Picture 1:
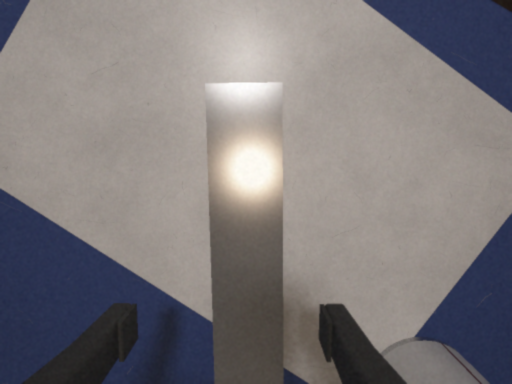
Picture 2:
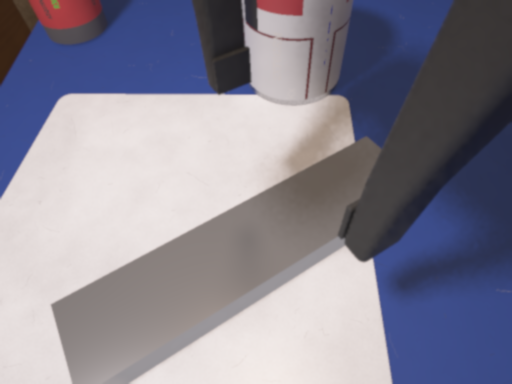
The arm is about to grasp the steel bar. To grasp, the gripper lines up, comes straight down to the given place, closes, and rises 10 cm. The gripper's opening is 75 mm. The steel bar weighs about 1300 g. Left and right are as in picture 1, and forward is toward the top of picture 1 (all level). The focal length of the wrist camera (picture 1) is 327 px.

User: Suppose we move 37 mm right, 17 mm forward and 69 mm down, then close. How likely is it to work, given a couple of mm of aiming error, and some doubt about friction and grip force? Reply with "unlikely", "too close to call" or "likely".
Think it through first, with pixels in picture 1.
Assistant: Open fingertips: (236, 237) and (357, 237)
Their height above the table: 16 mm
Way in: a finger hits the steel bar at (235, 250).
Answer: unlikely

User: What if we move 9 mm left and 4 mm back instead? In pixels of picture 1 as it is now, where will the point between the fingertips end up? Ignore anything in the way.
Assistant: (206, 329)

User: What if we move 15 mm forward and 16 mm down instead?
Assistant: (230, 271)

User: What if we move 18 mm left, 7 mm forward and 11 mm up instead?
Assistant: (178, 319)

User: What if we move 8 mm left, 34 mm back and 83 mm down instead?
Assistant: (226, 304)

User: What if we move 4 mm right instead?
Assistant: (237, 320)

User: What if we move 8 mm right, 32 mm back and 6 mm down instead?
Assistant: (248, 380)

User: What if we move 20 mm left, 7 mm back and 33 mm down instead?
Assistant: (195, 300)

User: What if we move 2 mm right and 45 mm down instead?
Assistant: (239, 278)
